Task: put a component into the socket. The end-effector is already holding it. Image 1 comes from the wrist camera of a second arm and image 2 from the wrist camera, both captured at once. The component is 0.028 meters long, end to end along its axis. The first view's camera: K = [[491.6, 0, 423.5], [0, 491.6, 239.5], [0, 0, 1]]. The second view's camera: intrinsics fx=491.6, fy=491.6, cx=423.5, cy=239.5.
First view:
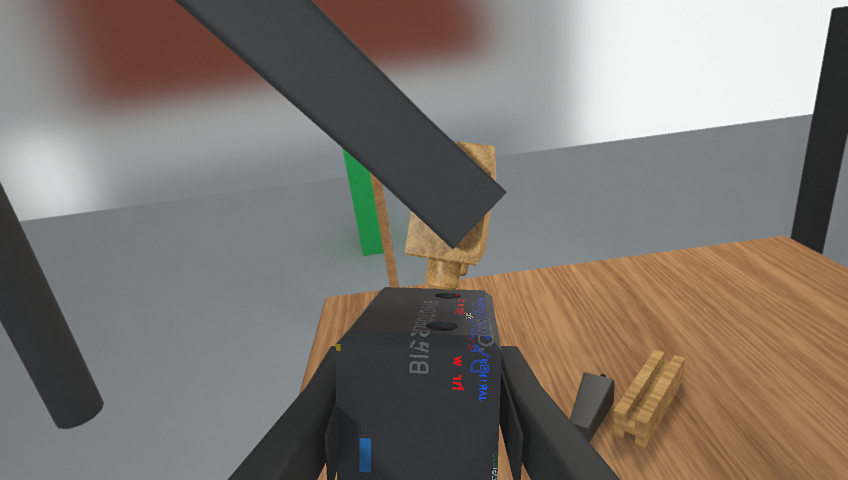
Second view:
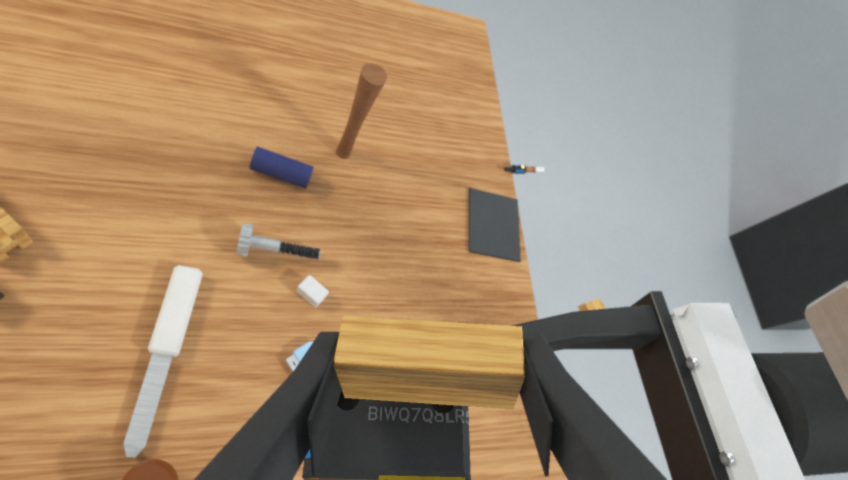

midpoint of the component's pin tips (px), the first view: [448, 279]
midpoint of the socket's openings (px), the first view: [445, 309]
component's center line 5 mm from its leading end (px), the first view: [451, 258]
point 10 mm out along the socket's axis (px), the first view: [445, 270]
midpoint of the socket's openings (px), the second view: [395, 399]
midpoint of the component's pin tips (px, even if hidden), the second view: [429, 388]
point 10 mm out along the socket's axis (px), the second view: [396, 391]
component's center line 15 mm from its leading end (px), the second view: [429, 367]
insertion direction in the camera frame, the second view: [-0.07, 0.53, 0.85]
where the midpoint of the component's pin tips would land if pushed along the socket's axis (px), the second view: [427, 397]
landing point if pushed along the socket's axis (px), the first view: [447, 320]

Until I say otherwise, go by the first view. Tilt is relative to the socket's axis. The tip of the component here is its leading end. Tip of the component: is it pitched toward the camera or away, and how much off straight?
Toward, 5°

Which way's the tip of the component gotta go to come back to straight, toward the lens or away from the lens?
Away

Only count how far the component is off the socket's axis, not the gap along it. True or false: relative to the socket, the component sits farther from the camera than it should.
False

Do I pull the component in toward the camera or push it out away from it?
Push it out away from the camera, 9.9 mm.

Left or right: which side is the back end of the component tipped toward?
Right

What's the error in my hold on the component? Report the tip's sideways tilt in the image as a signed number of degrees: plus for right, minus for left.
-7°

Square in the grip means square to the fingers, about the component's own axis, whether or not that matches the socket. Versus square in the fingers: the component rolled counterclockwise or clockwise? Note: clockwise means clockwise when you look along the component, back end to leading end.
clockwise

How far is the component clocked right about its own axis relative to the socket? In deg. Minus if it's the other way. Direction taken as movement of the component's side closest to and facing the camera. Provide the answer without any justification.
-4

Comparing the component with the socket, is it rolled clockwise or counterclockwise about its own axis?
clockwise
